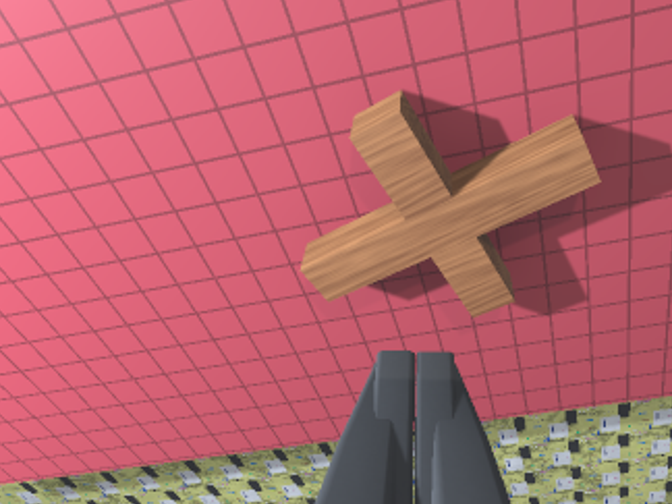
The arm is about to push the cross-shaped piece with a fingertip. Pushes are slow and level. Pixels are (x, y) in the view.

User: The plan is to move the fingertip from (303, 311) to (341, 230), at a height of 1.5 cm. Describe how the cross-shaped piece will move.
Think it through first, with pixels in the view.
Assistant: In the view, it goes mostly up.
The center of mass is at (440, 215).
The push's line passes left of the center of mass.
Pushing up, left of the center of mass, turns it clockwise.
Answer: It slides, and turns clockwise by about 20° (seen from above).
